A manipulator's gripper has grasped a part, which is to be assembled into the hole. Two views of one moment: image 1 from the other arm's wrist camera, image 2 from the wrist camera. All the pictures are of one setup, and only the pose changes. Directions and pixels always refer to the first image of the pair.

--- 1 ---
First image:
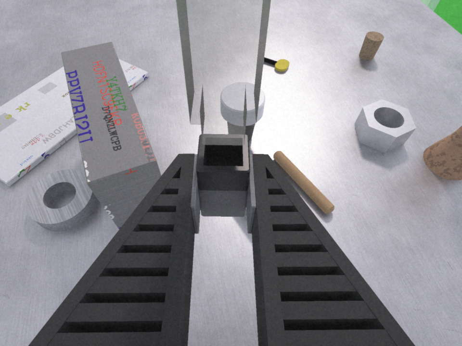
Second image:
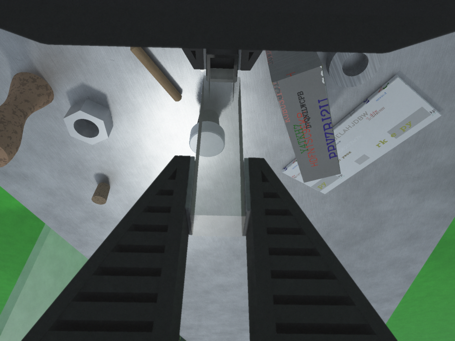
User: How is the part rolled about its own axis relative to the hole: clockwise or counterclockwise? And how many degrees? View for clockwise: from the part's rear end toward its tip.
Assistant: 0.0°
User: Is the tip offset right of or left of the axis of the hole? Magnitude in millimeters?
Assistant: 0 mm
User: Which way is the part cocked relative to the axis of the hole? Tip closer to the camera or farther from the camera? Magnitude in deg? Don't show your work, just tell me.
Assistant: 0.0°
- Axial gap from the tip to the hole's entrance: 7 mm

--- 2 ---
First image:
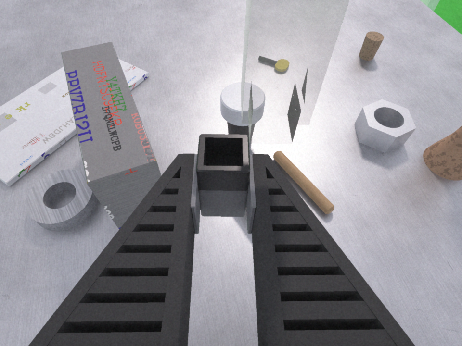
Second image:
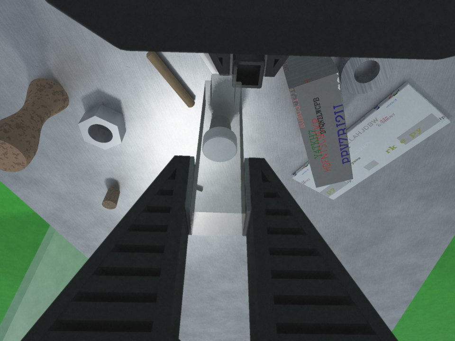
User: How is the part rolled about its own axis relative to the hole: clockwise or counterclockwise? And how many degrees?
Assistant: 0.0°
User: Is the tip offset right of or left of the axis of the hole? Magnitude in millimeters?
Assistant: 11 mm right
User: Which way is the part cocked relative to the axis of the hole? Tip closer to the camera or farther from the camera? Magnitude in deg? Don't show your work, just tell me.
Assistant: 1.7° farther
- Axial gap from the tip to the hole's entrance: 9 mm

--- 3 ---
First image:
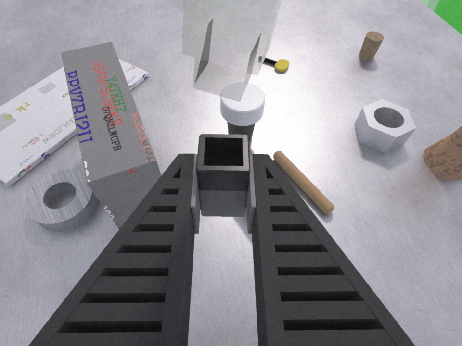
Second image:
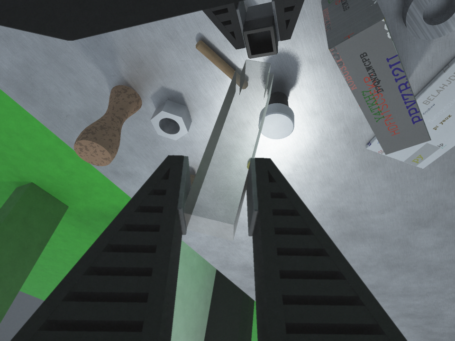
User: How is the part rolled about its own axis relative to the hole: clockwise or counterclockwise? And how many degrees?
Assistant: 15.5° clockwise
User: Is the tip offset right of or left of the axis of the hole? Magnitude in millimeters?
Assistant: 0 mm
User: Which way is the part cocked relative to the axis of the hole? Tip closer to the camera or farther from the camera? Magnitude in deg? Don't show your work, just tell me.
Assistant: 0.6° closer
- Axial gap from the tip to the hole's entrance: 22 mm

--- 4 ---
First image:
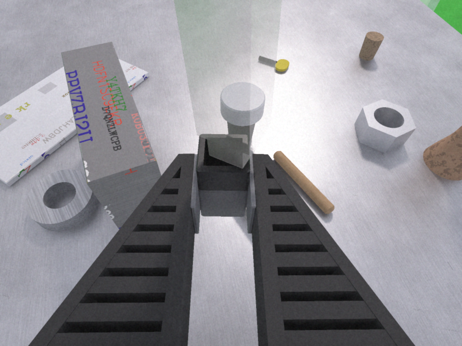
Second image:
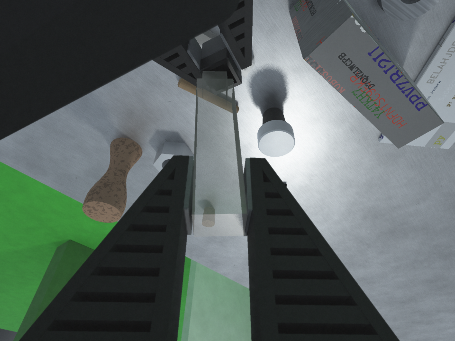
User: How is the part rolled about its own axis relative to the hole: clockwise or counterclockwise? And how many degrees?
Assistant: 29.0° clockwise
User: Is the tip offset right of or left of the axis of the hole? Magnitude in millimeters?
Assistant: 3 mm right
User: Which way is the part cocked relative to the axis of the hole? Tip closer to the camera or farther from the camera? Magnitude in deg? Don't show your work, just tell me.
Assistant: 0.0°
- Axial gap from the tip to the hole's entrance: 1 mm
